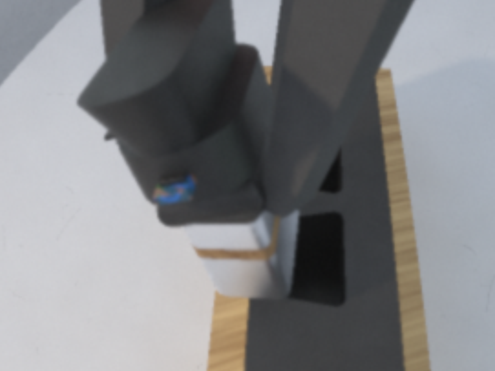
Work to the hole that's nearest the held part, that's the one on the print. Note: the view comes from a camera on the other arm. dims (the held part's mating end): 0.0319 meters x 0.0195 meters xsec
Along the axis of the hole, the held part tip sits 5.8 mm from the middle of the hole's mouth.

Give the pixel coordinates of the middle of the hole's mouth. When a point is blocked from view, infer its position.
(308, 255)
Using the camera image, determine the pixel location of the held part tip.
(259, 256)
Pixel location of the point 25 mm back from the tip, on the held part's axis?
(228, 182)
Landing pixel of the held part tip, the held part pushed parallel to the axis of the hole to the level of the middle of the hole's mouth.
(260, 269)
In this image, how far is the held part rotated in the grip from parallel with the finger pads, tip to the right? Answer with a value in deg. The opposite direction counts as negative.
15
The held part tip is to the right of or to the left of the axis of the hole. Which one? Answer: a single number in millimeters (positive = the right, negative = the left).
-12.9
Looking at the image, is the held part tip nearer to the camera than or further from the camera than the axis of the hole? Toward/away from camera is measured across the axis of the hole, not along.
nearer
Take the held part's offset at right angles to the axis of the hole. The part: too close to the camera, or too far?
Too close
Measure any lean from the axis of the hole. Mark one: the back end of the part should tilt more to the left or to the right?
right
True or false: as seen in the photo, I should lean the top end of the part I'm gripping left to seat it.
False
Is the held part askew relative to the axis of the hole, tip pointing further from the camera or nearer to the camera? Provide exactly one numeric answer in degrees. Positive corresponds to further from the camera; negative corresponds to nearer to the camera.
-8
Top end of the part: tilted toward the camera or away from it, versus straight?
Away
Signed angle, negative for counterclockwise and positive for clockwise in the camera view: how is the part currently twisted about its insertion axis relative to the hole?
2°
